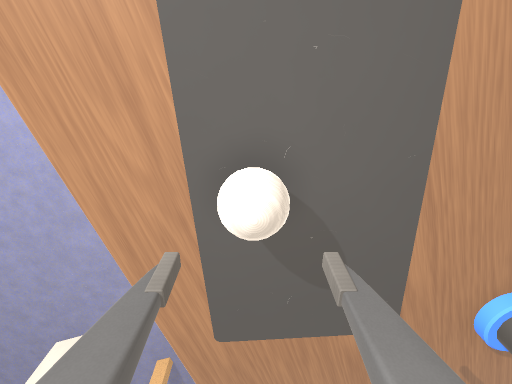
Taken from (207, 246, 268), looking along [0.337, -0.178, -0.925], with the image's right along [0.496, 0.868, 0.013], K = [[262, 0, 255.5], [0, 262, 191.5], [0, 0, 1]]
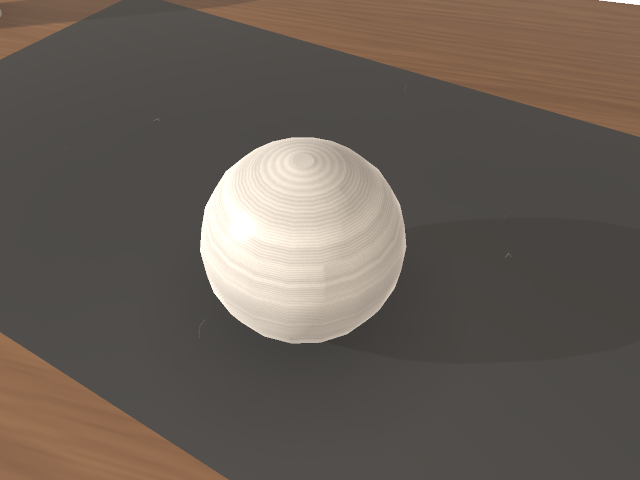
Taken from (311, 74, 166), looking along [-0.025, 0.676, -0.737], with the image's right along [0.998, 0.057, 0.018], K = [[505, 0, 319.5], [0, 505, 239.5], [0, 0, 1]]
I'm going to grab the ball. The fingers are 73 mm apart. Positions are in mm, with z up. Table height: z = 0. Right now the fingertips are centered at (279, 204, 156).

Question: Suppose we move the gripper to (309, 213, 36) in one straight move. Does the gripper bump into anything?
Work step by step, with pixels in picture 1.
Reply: Path of the gripper's tip: (251, 259) to (275, 201)
Height above the table: 156 mm to 36 mm
After 97 mm, a finger hits the ball at (229, 213).
Answer: Yes.

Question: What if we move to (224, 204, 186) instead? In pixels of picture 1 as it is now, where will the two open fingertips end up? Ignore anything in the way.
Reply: (60, 199) and (277, 199)

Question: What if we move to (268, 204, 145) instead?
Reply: (173, 231) and (308, 231)

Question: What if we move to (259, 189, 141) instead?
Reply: (143, 227) and (276, 227)

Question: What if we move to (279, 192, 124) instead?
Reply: (177, 236) and (292, 236)
